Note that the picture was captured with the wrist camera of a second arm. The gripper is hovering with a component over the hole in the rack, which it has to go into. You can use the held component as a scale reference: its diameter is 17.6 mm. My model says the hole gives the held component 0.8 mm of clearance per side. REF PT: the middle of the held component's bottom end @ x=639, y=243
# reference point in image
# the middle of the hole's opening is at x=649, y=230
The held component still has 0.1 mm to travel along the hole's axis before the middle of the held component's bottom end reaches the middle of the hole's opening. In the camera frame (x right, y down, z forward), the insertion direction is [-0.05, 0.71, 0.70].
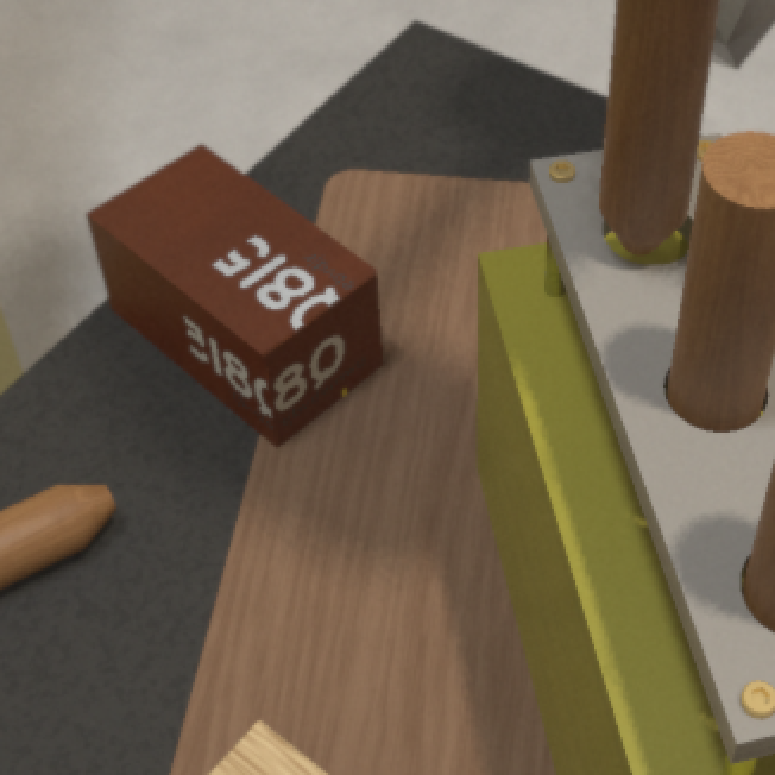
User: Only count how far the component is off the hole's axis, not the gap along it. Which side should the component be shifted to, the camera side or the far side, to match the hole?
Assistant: The far side, 3.9 mm.
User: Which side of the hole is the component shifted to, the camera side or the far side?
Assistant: The camera side, 3.9 mm.
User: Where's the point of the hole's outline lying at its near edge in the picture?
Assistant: x=645, y=264
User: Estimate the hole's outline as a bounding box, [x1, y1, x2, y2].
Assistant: [602, 197, 696, 265]
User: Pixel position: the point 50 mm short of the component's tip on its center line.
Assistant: x=662, y=44
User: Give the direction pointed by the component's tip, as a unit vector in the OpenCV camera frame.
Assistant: [-0.05, 0.71, 0.70]
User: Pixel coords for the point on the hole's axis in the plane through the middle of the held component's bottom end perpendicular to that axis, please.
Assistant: x=649, y=230
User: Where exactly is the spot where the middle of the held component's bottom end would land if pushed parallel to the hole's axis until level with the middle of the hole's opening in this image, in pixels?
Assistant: x=639, y=243
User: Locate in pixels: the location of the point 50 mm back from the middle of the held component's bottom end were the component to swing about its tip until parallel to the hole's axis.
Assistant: x=662, y=44
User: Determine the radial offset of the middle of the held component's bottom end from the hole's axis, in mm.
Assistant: 4.3 mm
